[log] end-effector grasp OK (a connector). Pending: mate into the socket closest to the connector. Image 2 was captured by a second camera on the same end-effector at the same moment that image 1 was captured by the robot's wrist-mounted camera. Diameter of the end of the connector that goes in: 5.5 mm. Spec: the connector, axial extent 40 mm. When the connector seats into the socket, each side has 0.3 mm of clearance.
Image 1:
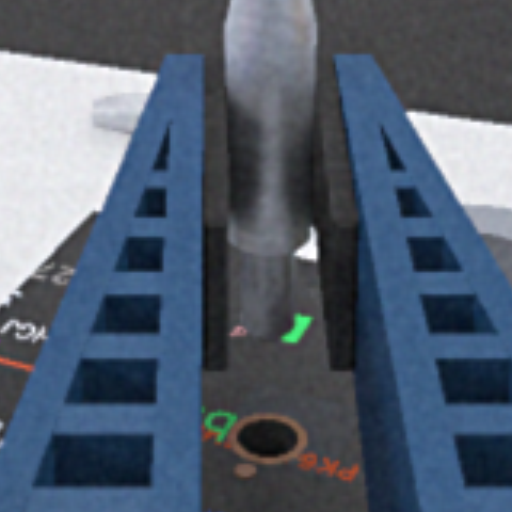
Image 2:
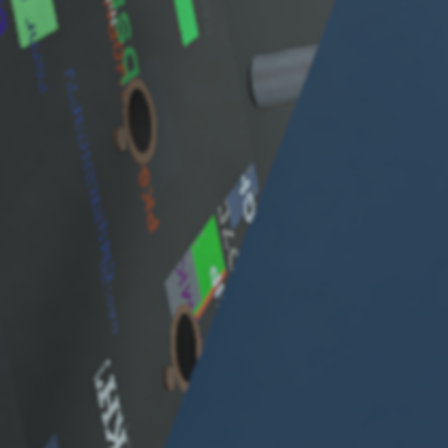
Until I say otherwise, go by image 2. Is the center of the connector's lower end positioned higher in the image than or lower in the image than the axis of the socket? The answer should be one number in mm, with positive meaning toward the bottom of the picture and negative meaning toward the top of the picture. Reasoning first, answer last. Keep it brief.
Tip at (252, 85), socket at (139, 120)
Gap along the axis ≈ 10.8 mm
Pushed straight in, it lands at (145, 104)
Its miss has a component of 14.6 px toward the top of the picture
Scale that way ≈ 10.62 px/mm
Offset = 14.6 / 10.62 = 1.4 mm
=> -1.4

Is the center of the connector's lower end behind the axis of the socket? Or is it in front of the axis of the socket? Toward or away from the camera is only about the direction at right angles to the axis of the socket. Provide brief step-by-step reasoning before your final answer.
Image 2: tip at (252, 85), socket at (139, 120)
Image 1: tip at (268, 330), socket at (267, 438)
Let g be the gap along the axis, d the offset away from image 2's camera, and s the offset downward in image 2
s ≈ -1.4 mm
In image 2 it looks 10.8 mm out along the axis: 0.93 g + 0.36 d = 10.8
In image 1 it looks -0.1 mm across the axis (right is positive): 0.56 d + 0.83 s = -0.1
Solving: g = 10.9 mm, d = 1.9 mm
=> behind
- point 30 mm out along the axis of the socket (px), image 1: (270, 169)
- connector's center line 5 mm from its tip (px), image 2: (302, 76)
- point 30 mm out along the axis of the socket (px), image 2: (446, 66)
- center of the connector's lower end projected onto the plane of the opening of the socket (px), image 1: (267, 423)
